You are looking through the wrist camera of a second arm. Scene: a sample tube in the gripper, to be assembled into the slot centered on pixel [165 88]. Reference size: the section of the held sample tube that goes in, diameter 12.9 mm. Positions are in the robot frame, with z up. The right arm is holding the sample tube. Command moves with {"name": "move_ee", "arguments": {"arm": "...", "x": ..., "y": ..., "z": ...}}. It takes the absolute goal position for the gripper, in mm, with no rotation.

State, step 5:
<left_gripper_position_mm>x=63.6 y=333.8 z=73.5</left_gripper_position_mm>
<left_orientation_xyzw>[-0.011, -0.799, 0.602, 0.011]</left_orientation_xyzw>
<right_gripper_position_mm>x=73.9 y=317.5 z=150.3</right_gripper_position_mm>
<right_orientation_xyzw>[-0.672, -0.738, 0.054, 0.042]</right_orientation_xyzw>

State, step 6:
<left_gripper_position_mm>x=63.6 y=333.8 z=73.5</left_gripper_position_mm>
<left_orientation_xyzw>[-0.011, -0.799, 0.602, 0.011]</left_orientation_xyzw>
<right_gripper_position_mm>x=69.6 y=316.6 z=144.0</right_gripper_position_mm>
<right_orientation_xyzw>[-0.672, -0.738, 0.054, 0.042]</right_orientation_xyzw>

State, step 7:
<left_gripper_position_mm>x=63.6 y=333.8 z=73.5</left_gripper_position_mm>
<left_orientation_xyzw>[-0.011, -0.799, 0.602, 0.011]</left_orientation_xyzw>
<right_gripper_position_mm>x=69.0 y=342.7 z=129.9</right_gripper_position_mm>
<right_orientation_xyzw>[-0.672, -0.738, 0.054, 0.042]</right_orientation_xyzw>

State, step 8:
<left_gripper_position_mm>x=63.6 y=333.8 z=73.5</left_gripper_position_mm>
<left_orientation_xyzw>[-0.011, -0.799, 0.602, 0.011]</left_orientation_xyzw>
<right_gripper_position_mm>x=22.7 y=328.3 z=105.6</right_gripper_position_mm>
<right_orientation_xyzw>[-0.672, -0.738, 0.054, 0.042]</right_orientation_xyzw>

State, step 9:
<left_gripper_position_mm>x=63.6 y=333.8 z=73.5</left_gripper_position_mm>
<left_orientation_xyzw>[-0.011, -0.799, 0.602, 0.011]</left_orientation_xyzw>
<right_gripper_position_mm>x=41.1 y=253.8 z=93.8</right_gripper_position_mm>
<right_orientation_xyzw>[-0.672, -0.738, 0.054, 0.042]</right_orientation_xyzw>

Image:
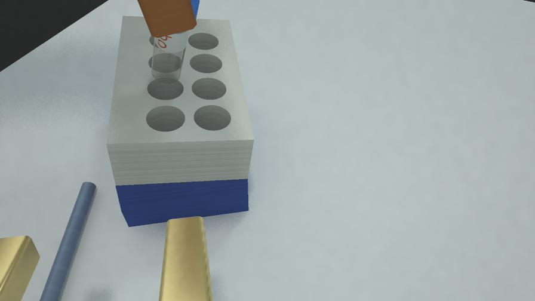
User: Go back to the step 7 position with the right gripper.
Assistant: {"name": "move_ee", "arguments": {"arm": "right", "x": 69.0, "y": 342.7, "z": 129.9}}

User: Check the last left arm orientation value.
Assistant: [-0.011, -0.799, 0.602, 0.011]
